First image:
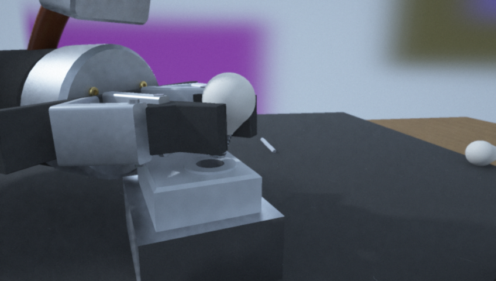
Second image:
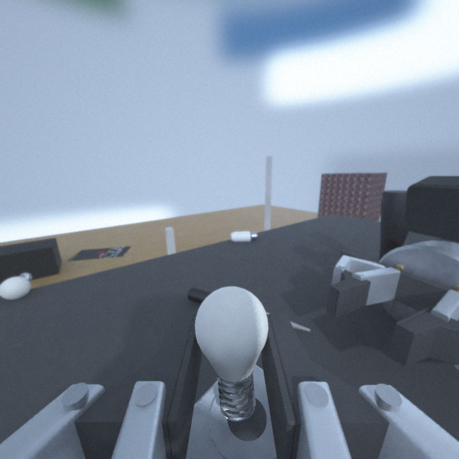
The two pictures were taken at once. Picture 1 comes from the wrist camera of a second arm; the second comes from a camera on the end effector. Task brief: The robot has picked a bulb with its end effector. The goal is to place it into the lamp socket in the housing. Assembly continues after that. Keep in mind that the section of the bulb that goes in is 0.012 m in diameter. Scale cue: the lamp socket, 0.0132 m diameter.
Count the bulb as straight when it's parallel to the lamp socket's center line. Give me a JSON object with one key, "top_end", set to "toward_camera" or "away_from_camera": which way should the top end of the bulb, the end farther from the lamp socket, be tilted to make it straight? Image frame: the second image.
{"top_end": "toward_camera"}

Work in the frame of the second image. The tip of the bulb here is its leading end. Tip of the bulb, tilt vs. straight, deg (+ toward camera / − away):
17°

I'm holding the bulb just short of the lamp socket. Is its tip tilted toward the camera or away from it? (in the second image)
Toward the camera.

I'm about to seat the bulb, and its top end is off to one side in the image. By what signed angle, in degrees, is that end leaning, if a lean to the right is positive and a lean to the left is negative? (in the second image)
-4°

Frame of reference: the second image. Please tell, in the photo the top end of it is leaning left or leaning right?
left

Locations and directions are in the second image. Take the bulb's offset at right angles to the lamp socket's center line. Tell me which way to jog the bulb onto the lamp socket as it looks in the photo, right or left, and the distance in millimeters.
Right, 3 millimeters

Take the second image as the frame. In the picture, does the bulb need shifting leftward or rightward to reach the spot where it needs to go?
It needs shifting rightward.

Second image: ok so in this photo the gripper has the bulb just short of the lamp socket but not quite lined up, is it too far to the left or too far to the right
too far to the left
